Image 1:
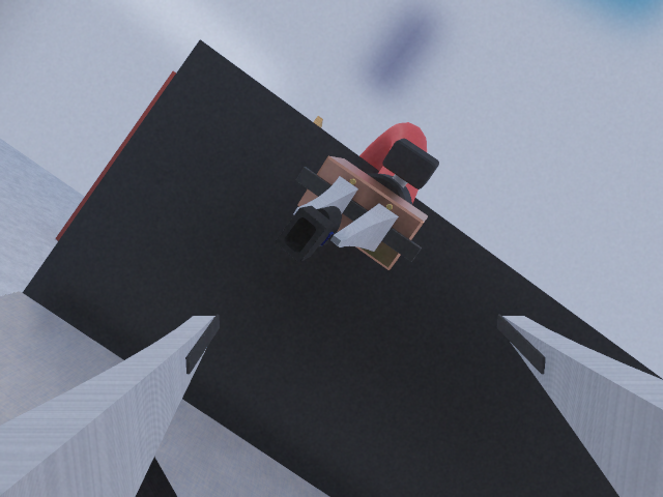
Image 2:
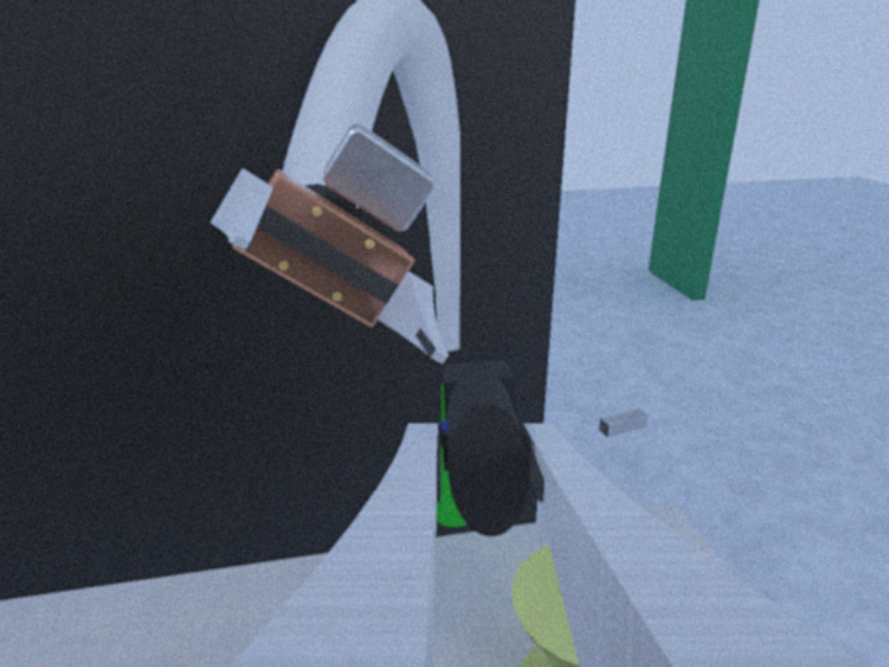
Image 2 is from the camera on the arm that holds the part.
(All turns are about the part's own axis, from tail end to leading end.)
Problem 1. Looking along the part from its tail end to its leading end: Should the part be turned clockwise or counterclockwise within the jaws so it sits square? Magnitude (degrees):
4° clockwise
